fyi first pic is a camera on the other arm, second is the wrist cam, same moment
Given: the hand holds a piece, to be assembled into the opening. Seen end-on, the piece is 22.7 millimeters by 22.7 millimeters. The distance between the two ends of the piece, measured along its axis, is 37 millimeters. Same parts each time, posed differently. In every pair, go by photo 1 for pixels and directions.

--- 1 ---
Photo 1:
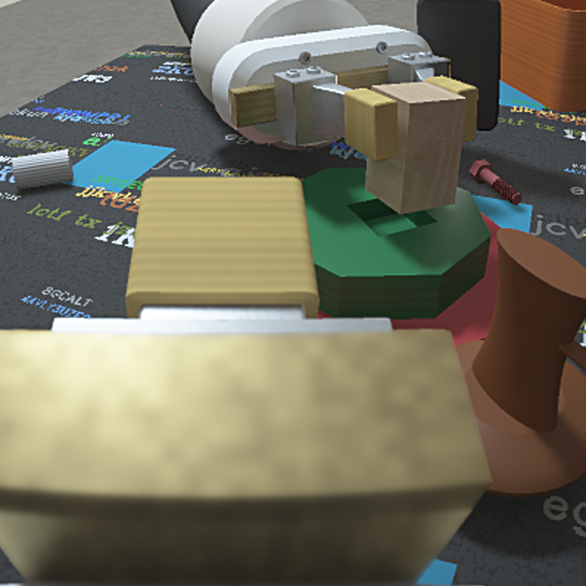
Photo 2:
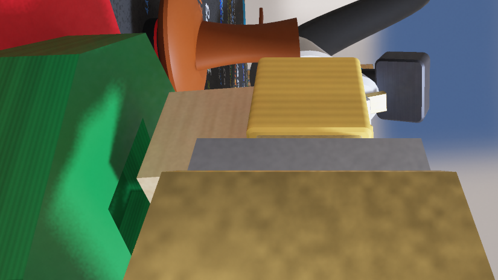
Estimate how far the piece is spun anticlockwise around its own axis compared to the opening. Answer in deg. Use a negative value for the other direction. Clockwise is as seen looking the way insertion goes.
2.1
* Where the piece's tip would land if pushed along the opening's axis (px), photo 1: (408, 213)
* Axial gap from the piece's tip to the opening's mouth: 6.6 mm

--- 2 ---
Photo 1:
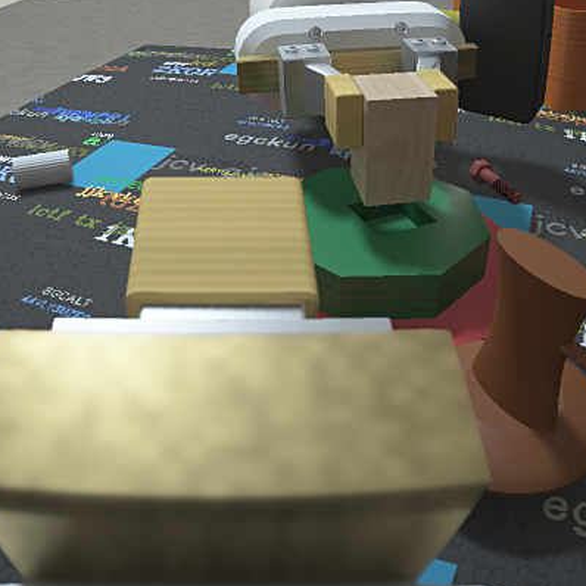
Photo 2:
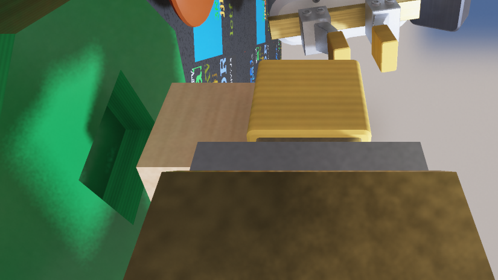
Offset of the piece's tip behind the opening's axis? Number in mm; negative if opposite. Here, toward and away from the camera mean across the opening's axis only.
1.8
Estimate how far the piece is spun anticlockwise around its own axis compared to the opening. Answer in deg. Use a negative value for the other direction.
-15.1
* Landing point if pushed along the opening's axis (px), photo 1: (388, 210)
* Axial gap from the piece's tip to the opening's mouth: 9.4 mm

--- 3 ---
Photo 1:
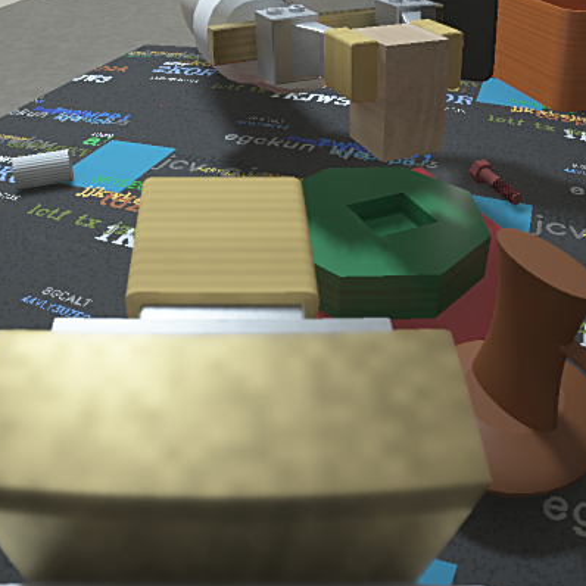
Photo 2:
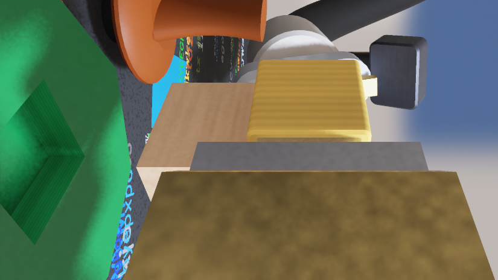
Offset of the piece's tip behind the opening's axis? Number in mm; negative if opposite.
0.0
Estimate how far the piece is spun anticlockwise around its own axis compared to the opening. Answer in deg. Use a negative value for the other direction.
0.0
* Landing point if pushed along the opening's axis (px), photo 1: (391, 213)
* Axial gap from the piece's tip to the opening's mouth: 26.7 mm

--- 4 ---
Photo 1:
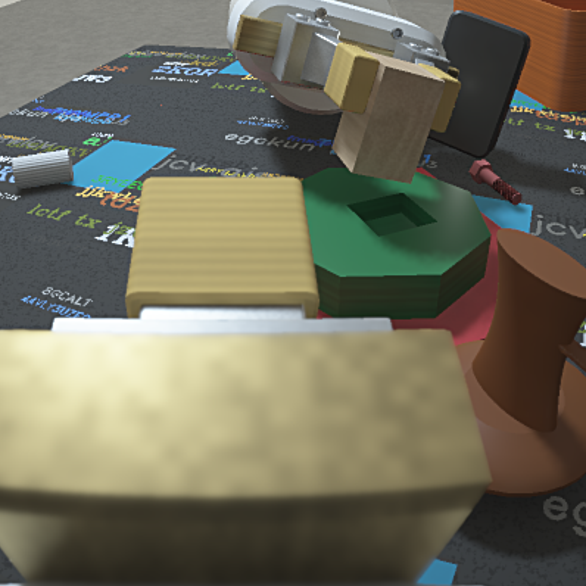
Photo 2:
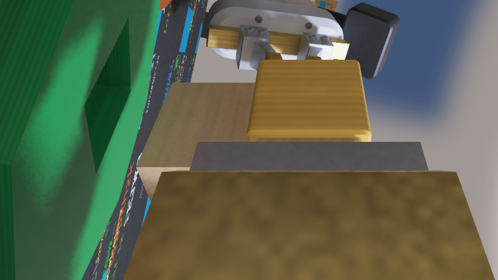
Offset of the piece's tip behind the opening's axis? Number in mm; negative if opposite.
7.7
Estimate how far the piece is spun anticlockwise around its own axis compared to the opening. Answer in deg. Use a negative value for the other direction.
-9.4
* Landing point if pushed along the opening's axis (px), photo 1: (369, 201)
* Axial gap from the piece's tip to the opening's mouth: 14.4 mm

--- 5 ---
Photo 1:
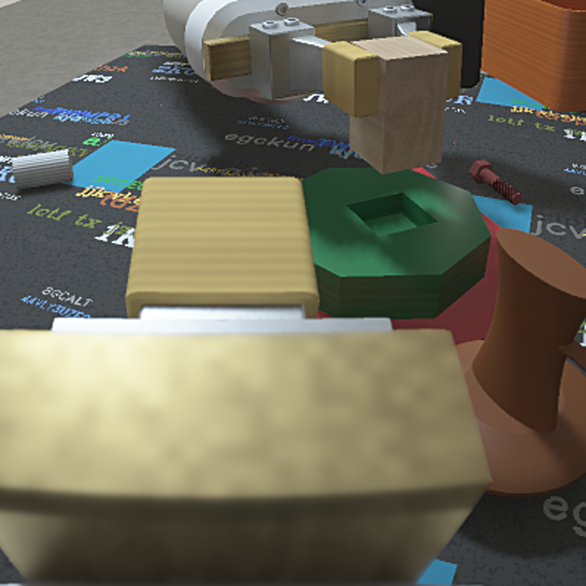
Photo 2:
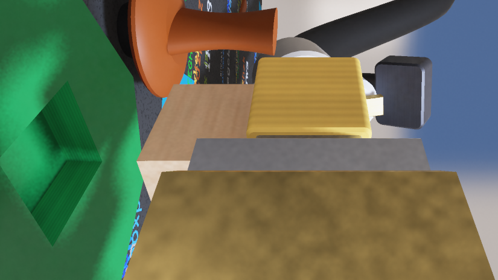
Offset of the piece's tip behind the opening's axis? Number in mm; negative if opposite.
0.0
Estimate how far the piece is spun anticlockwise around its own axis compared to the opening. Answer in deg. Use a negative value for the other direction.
0.0
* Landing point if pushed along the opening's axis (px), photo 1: (391, 213)
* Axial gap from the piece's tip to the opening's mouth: 22.4 mm
